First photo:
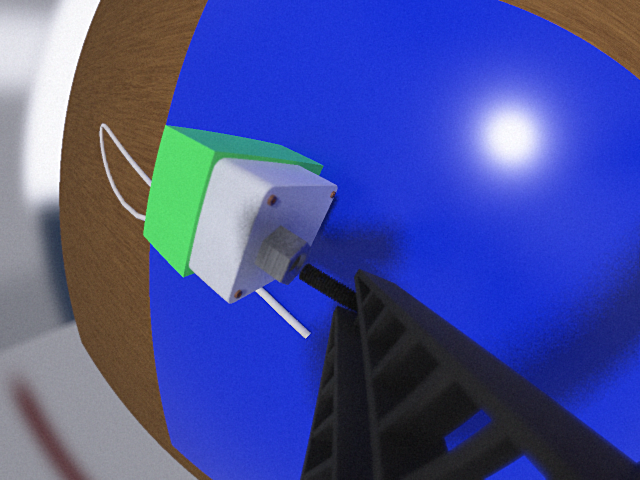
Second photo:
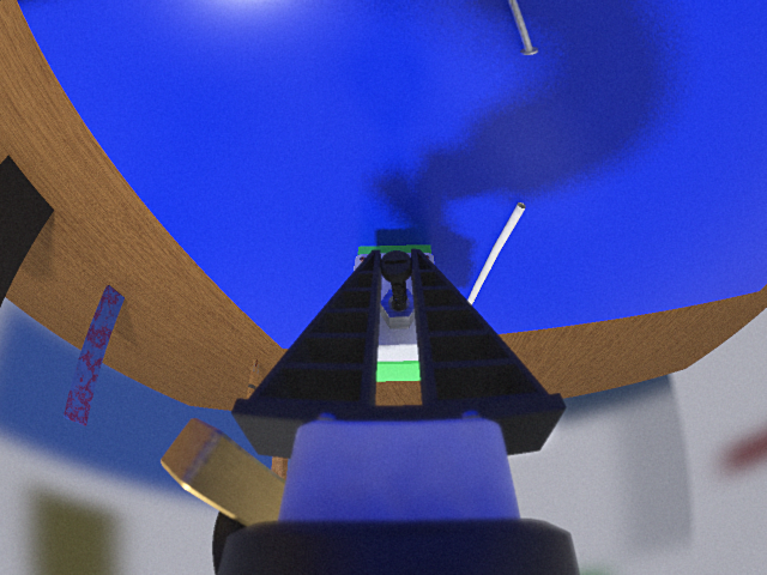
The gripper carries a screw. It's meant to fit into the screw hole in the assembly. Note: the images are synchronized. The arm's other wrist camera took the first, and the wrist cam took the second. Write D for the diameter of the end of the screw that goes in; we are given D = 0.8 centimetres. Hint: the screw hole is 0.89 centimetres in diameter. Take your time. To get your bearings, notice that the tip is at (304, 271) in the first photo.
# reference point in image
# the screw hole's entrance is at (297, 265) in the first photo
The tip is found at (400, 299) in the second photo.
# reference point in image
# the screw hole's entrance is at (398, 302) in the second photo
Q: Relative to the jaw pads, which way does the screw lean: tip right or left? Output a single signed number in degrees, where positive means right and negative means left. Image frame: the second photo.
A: 3

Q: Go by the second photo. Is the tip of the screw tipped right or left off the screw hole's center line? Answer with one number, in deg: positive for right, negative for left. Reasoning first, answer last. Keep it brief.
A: Tip at (400, 299)
30 mm back along its center line: (396, 268)
If it were straight, that would be at (400, 266)
The difference has a component of 3.7 px left
At about 2.08 px/mm, that's 3.7 / 2.08 = 1.8 mm
Its rear end leans asin(1.8 / 30) = 3° that way, so its tip points right
Answer: 3

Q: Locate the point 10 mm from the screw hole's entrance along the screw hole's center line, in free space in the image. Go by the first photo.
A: (317, 278)

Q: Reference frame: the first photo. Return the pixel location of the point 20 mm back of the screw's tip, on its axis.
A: (345, 296)

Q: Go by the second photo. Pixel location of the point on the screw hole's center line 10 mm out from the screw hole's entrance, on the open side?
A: (398, 293)

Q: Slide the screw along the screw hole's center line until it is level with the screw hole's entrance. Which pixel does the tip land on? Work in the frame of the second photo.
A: (400, 302)

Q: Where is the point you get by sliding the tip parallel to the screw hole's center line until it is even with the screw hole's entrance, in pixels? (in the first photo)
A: (297, 266)
